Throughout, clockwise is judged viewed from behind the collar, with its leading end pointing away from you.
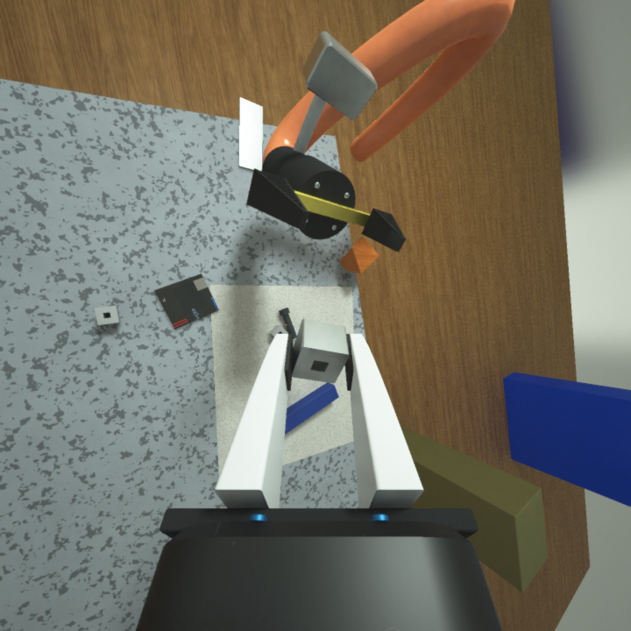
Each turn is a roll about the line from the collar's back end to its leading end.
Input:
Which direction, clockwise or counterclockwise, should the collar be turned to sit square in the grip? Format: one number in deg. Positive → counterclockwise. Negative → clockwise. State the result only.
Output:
+16
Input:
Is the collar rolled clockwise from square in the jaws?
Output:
yes
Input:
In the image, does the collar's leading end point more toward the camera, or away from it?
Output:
away
